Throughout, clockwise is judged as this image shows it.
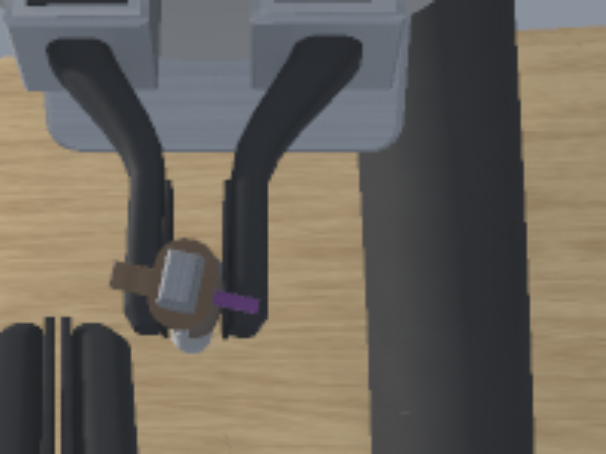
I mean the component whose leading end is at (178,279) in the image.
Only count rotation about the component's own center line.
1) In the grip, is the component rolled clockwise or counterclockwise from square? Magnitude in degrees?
11° clockwise
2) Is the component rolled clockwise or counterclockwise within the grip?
clockwise
